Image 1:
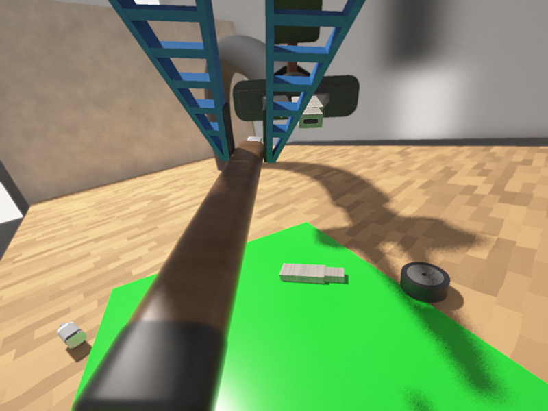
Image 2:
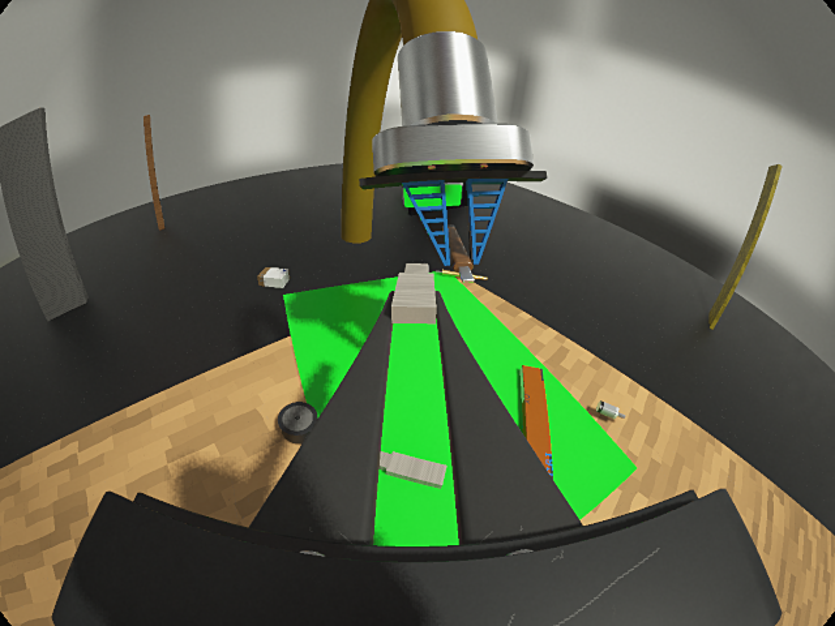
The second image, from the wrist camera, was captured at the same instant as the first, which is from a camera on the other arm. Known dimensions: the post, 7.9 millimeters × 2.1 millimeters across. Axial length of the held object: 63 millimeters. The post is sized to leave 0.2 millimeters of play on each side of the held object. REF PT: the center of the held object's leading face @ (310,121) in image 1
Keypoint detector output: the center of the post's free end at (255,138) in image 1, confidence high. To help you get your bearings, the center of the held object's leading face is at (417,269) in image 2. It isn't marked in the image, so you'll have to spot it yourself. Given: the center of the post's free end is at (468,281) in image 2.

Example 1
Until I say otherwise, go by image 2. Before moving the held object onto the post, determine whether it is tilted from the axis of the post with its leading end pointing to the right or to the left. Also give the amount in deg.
1° right

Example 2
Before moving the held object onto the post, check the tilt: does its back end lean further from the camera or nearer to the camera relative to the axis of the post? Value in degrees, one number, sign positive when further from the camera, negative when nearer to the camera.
-5

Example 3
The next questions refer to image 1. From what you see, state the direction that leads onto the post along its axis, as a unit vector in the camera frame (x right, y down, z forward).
[-0.01, 0.51, -0.86]

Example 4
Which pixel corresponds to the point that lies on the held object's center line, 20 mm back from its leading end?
(308,113)

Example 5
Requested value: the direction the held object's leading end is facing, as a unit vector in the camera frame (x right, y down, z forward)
[-0.03, 0.57, -0.82]

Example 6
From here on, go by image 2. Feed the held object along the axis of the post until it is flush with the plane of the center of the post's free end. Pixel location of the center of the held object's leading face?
(417,269)

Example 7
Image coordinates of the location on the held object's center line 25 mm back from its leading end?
(416,283)

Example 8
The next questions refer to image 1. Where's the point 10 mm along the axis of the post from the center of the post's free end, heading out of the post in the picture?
(256,134)

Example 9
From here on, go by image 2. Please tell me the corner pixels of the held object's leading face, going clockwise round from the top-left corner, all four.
(405,263), (428,263), (428,275), (405,275)

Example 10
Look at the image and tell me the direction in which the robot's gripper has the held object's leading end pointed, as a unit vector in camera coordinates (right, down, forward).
[0.02, -0.43, 0.90]

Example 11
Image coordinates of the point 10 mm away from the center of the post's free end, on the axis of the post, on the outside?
(470,288)

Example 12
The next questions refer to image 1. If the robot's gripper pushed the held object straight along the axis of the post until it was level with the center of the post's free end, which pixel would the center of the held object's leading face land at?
(310,121)

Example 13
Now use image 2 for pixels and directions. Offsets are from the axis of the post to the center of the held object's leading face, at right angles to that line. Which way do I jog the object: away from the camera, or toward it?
away

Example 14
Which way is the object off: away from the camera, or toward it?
toward

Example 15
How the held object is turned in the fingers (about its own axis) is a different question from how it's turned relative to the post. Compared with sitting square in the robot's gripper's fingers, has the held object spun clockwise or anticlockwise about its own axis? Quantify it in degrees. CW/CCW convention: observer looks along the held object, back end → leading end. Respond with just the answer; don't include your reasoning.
0°

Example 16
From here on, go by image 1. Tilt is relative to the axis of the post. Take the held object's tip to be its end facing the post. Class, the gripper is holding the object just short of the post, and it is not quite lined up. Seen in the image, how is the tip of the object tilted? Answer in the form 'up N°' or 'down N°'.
down 5°

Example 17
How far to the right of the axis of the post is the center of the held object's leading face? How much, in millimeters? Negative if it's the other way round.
31.0

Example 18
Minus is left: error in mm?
31.0 mm
